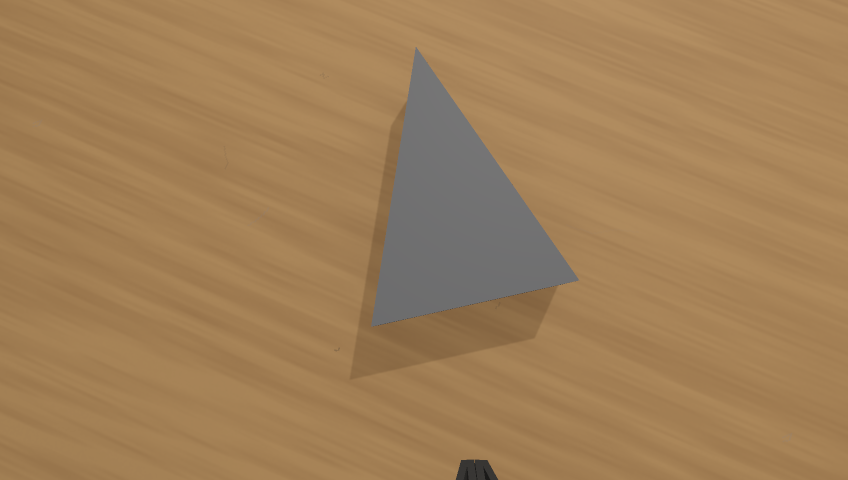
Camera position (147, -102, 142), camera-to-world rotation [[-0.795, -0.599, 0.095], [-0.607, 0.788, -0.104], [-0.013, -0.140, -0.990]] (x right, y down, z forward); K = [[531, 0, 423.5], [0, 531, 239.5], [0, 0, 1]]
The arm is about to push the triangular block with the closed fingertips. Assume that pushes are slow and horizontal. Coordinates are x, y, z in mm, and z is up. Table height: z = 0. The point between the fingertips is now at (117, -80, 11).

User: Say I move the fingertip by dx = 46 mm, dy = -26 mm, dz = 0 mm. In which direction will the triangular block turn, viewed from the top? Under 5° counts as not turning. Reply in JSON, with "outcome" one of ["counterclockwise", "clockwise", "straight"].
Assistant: {"outcome": "clockwise"}

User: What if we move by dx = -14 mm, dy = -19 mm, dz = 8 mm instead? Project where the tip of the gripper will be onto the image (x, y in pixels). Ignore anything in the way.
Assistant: (580, 450)

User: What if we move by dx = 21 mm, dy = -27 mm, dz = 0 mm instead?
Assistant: (469, 321)

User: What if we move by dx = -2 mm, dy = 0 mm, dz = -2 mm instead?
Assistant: (479, 472)
